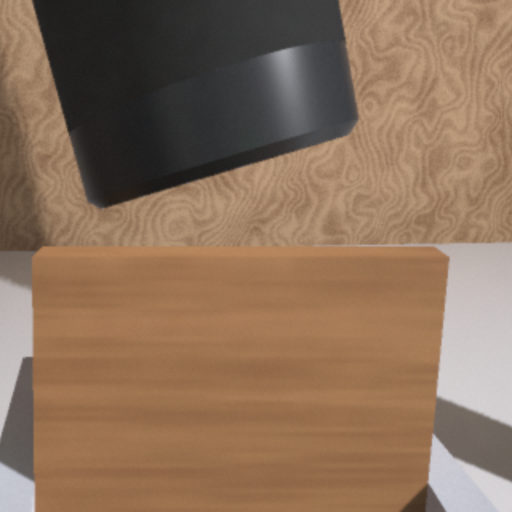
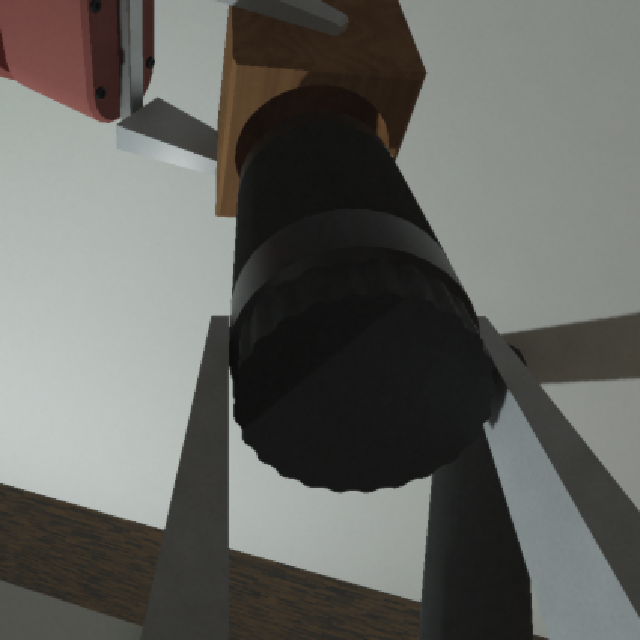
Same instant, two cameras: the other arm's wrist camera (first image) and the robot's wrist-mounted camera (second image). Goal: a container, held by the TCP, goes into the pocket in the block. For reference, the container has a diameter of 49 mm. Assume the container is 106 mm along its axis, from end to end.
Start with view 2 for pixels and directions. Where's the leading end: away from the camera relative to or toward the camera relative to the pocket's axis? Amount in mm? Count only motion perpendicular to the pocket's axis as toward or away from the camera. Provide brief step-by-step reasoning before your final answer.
View 2: leading end at (315, 187), pocket at (310, 156)
View 1: leading end at (218, 174), pocket at (204, 250)
Let g be the gap along the axis, d the offset away from view 2's camera, and s the offset to the right in view 2
s ≈ 0.0 mm
In view 2 it looks 9.9 mm out along the axis: 0.58 g + 0.82 d = 9.9
In view 1 it looks 13.7 mm out along the axis: 1.0 g - 0.01 d - 0.02 s = 13.7
Solving: g = 13.7 mm, d = 2.4 mm
Answer: Away, 2.4 mm
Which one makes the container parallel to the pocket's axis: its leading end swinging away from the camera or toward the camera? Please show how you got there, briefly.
If it were straight, the container would be seen about 38° from end-on
It's seen about 22° from end-on
Its tail end leans 38 - 22 = 16° toward the camera, so its leading end points away from the camera
Answer: Toward
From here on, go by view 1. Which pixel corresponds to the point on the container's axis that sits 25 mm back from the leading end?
(185, 30)
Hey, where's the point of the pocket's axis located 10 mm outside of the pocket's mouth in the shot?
(206, 194)
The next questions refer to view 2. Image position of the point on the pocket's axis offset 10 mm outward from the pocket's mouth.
(313, 174)
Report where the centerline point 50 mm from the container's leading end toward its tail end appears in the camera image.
(330, 260)
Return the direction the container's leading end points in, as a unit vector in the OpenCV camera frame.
[0.06, -0.56, 0.83]
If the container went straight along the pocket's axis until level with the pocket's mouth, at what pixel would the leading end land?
(311, 162)
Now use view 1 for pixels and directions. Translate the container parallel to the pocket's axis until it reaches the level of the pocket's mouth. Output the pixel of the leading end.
(215, 250)
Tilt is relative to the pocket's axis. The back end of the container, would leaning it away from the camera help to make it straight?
Yes
